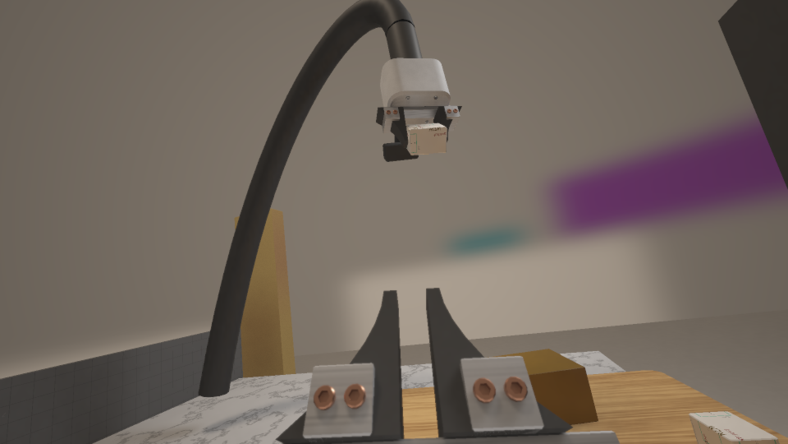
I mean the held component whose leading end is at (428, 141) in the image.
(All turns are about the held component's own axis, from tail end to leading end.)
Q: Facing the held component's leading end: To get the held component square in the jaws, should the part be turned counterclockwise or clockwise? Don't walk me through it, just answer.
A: Clockwise
